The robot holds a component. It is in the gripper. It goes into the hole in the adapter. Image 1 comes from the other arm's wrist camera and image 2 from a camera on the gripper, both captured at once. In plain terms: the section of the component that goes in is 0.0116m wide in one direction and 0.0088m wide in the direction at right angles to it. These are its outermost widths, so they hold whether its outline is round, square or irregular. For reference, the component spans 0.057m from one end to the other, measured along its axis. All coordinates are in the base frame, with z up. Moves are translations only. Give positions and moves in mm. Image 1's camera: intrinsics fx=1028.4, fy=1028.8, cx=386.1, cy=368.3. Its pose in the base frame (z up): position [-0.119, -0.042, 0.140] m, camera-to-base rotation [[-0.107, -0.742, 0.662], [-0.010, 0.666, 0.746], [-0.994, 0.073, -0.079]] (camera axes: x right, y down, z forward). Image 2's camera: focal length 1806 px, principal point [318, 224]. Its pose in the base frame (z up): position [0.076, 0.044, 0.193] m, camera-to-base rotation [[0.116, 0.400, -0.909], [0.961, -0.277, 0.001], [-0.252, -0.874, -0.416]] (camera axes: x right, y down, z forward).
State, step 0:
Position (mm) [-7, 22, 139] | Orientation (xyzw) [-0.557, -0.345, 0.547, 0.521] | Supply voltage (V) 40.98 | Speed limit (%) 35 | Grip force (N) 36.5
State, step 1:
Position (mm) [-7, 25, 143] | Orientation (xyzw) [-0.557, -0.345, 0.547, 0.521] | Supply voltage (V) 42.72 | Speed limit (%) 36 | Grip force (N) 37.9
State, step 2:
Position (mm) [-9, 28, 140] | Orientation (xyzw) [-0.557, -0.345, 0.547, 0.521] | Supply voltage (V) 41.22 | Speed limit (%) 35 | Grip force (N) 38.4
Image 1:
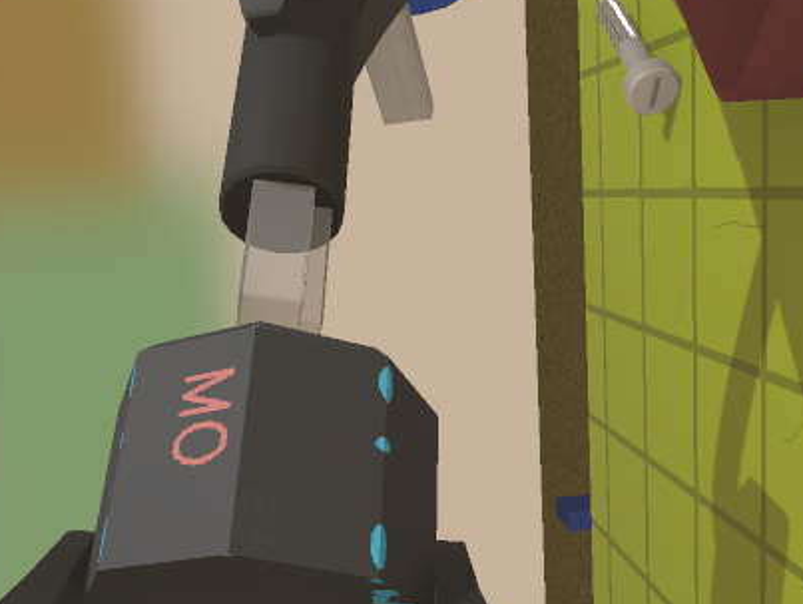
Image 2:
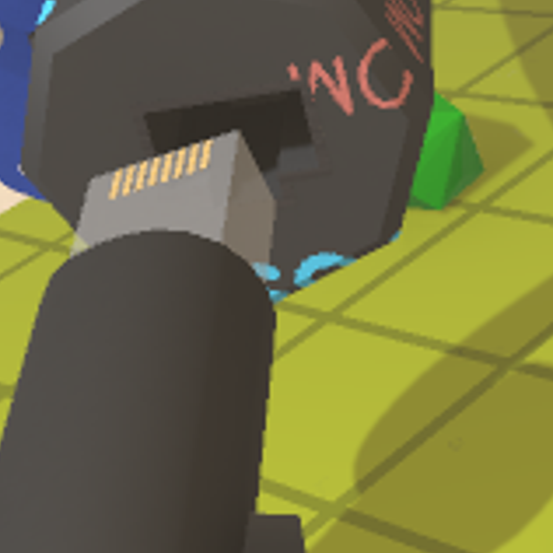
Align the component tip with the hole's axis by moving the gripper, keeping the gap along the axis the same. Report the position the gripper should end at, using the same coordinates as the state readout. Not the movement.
[-9, 31, 139]
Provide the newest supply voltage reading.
41.22 V
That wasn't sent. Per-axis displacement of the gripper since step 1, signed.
[-2, 3, -3]
